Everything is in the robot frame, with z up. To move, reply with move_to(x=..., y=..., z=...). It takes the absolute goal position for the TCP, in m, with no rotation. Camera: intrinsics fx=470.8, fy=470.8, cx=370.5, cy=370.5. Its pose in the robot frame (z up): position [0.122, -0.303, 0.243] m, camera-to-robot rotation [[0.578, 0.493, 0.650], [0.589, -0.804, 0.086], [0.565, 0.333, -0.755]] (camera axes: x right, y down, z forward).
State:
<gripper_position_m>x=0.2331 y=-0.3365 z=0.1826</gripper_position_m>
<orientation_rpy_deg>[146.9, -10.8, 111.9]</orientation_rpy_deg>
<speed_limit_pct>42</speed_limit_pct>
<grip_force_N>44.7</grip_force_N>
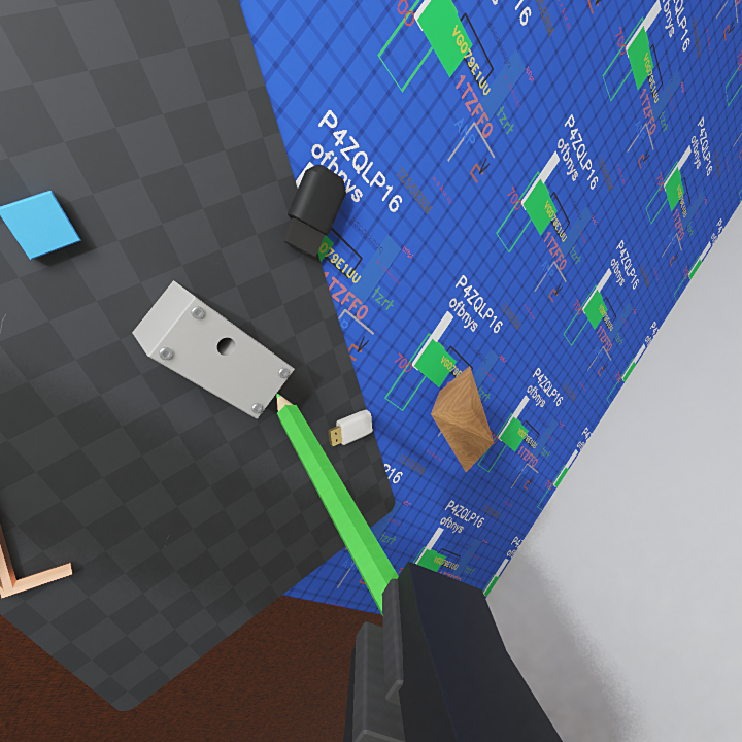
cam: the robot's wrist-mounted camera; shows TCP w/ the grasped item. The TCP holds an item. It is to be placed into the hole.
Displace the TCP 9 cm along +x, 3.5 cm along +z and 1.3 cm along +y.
move_to(x=0.3231, y=-0.3235, z=0.2176)
